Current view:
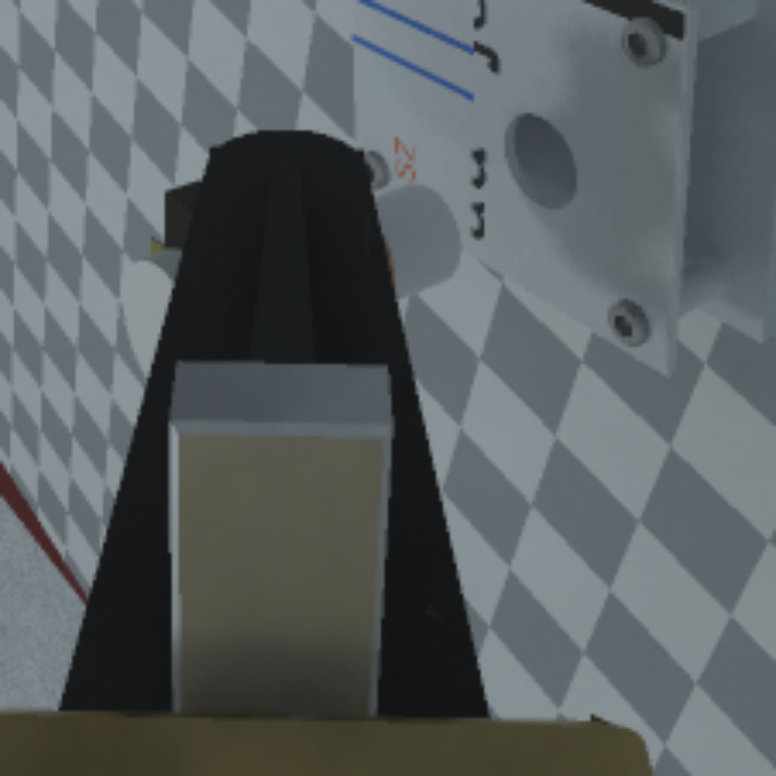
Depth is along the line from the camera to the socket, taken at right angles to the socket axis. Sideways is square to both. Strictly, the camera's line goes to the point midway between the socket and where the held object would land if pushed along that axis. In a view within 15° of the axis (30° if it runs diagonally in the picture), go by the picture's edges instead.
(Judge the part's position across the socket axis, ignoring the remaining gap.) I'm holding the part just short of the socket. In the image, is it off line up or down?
down

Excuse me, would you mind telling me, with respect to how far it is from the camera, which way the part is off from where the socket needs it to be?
Too far from the camera
